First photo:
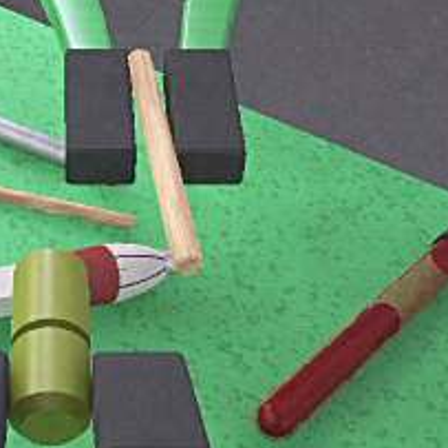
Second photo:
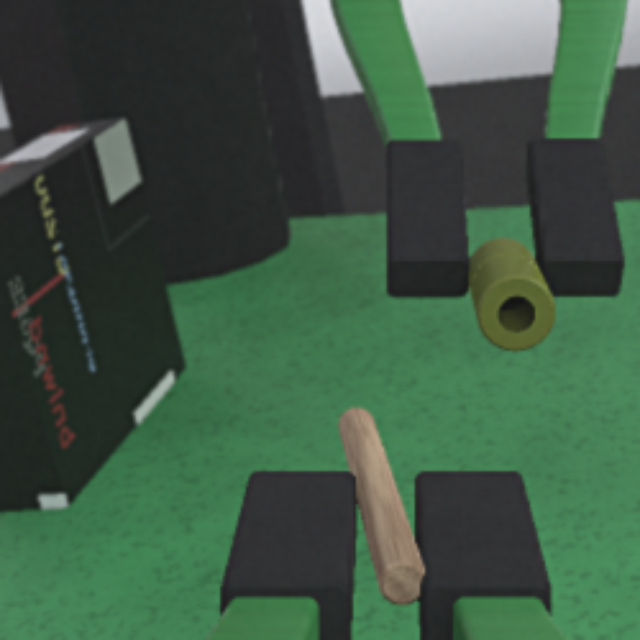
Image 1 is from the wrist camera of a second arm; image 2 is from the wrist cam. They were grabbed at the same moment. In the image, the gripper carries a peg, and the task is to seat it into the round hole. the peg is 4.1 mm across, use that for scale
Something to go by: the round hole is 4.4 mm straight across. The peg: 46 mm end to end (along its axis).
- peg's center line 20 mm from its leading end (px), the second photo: (372, 481)
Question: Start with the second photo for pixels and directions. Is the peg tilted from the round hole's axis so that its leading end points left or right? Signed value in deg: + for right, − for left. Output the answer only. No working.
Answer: -6
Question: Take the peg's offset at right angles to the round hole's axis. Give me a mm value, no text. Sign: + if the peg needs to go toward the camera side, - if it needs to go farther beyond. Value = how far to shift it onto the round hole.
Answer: 7.4
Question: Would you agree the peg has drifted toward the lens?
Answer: No
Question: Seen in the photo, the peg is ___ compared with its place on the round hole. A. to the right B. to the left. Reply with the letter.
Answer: B
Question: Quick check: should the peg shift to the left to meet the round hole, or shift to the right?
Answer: It should shift to the right.
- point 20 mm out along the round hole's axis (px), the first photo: (51, 168)
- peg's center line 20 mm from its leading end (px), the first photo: (164, 168)
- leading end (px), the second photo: (356, 424)
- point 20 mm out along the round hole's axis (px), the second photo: (533, 360)
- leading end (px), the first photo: (188, 267)
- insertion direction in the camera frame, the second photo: [0.02, -0.29, 0.96]
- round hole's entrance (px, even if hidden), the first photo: (50, 273)
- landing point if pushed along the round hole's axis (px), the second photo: (357, 395)
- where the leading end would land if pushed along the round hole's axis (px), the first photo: (195, 328)
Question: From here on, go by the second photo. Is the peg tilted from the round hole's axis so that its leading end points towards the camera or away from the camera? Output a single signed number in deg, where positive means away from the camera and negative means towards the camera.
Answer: 1
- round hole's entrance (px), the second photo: (516, 314)
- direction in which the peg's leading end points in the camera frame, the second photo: [-0.09, -0.25, 0.96]
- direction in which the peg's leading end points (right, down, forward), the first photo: [0.10, 0.72, -0.68]
